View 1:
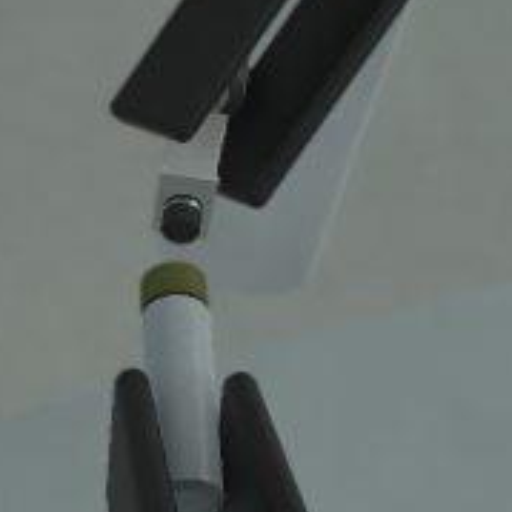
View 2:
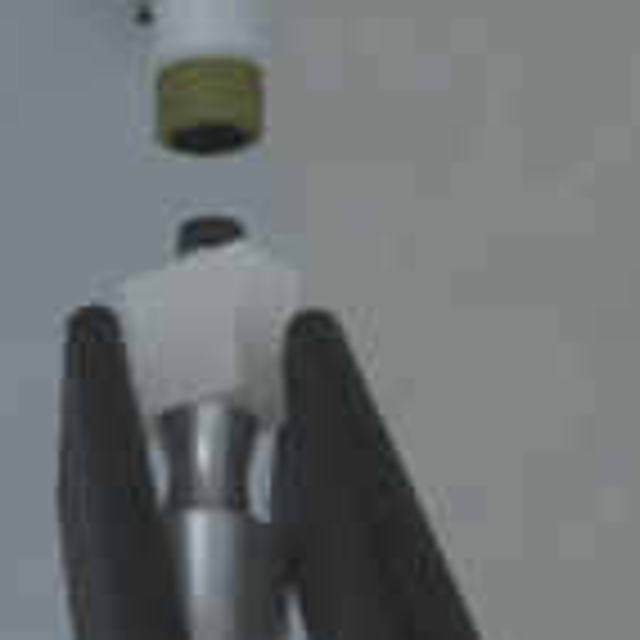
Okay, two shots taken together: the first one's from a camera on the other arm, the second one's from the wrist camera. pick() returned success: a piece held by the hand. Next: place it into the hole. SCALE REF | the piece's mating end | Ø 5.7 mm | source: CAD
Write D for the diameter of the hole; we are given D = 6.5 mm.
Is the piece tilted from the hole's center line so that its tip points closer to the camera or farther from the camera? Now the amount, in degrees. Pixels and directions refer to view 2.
Farther, 10 degrees
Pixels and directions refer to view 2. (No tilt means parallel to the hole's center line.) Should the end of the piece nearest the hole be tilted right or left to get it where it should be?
left
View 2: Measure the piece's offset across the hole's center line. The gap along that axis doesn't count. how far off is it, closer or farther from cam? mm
closer, 1.6 mm
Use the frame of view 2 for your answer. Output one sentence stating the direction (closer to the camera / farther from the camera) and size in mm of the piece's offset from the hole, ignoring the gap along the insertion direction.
The piece is 1.6 mm closer to the camera.
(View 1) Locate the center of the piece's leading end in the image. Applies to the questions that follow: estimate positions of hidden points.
[179, 231]
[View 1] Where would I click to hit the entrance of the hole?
[173, 282]
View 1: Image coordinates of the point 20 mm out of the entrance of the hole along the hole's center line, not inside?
[167, 183]
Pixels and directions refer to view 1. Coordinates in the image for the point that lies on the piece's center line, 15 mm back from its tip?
[191, 156]
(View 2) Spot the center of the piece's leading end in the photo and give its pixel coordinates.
[211, 231]
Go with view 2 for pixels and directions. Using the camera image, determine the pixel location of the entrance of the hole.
[209, 138]
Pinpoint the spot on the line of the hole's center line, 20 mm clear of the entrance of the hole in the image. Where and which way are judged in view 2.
[214, 360]
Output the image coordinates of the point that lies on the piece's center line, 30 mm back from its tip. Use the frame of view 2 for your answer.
[205, 560]
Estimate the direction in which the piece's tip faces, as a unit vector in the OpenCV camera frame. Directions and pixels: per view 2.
[0.09, -0.91, 0.41]
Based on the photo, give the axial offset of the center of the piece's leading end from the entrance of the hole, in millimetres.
9.0 mm
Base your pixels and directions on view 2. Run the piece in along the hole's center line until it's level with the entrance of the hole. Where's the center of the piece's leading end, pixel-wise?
[209, 131]
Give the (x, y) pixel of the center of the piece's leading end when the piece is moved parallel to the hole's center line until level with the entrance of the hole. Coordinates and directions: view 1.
[183, 277]
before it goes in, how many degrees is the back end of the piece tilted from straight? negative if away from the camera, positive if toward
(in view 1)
+3°
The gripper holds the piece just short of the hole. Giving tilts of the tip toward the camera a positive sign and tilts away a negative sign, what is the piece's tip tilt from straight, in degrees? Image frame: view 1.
-3°
